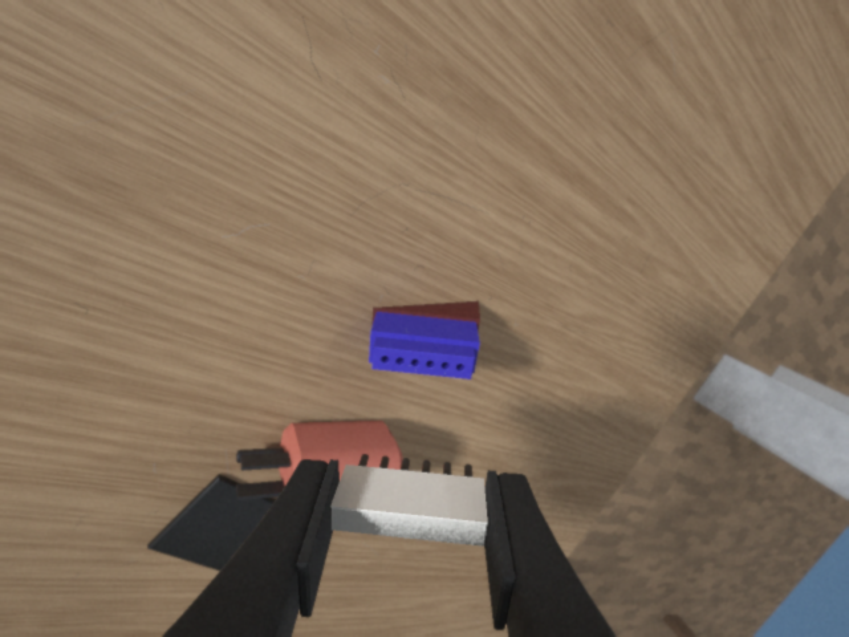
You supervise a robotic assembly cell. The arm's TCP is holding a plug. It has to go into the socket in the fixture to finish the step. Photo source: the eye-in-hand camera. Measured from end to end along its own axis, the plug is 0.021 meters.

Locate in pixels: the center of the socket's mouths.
(422,363)

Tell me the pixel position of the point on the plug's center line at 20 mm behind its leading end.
(407,524)

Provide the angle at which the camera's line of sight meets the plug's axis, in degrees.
37 deg

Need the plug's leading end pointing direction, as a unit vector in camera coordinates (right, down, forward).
[0.07, -0.32, 0.94]

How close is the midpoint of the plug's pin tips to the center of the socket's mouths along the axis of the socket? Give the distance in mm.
45 mm

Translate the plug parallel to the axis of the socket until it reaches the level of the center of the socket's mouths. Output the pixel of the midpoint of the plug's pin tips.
(421,369)

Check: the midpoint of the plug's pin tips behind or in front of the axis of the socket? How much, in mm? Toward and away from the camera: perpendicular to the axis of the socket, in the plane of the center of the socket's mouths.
behind, 2 mm

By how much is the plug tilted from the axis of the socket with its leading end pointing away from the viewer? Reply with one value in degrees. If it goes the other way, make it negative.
4

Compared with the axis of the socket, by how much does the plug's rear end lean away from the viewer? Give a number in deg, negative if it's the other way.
-4

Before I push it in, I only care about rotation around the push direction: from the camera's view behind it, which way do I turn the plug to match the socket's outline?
Clockwise

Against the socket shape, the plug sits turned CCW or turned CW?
CCW
